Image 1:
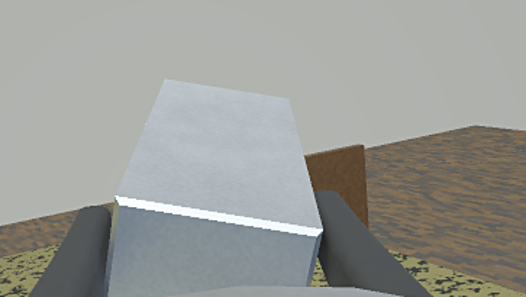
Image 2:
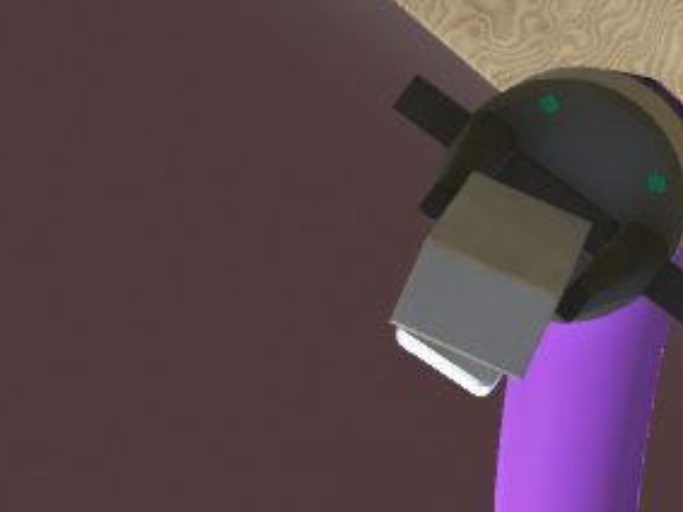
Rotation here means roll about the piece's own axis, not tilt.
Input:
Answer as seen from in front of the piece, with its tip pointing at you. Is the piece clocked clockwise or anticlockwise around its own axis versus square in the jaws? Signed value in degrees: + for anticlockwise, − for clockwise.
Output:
12
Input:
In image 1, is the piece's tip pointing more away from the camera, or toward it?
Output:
Away
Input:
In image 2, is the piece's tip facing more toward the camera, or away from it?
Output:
Toward
